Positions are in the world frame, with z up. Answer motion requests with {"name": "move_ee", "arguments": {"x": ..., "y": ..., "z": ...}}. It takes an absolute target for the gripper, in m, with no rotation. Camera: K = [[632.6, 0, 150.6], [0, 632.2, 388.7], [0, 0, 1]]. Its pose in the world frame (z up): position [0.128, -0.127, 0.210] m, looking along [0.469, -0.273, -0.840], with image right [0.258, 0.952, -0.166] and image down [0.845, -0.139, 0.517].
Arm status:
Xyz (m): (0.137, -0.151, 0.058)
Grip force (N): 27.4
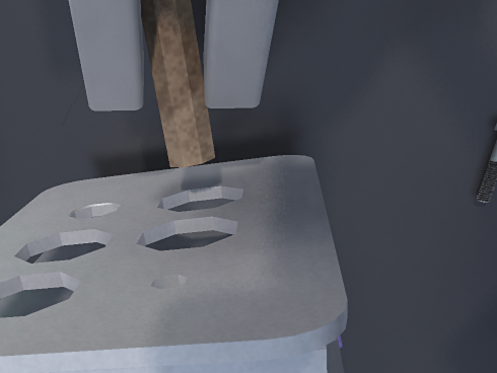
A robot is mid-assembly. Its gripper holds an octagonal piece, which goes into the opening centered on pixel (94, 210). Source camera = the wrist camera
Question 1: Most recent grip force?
27.4 N
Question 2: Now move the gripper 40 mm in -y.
{"name": "move_ee", "arguments": {"x": 0.137, "y": -0.191, "z": 0.058}}
